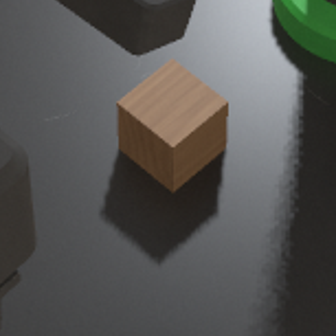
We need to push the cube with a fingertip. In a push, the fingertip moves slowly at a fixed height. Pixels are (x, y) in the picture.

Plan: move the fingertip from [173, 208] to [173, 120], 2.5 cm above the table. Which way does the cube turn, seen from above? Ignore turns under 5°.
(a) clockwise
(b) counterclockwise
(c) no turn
c
